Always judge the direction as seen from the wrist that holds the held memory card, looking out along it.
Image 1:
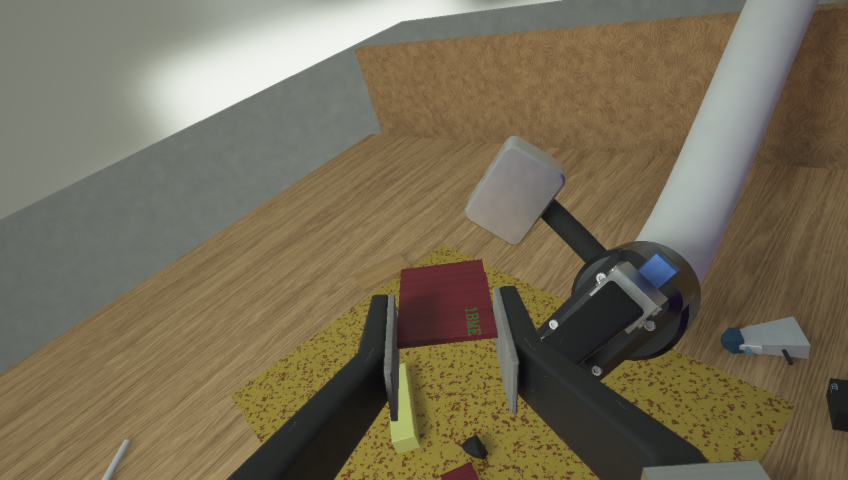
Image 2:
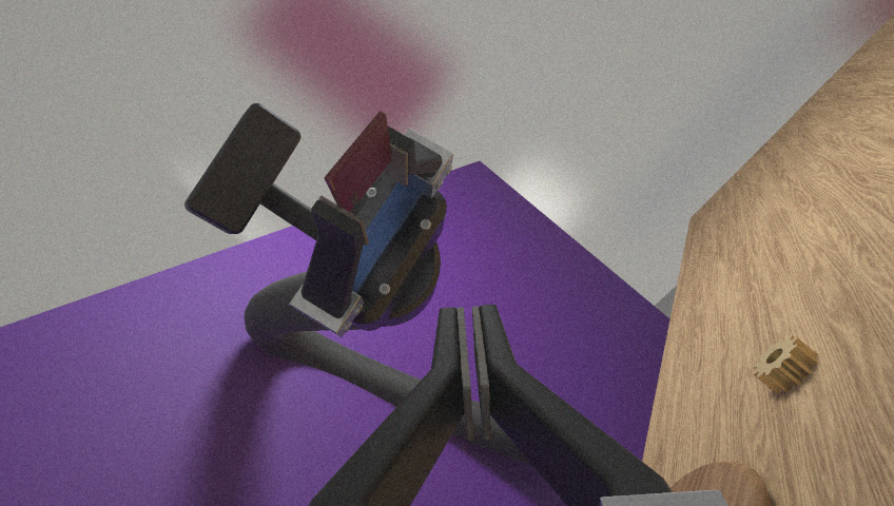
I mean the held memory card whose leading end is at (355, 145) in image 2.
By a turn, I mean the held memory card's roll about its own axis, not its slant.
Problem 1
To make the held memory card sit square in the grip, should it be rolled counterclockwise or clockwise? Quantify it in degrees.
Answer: 5° clockwise

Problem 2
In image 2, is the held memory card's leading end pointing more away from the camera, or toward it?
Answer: Toward
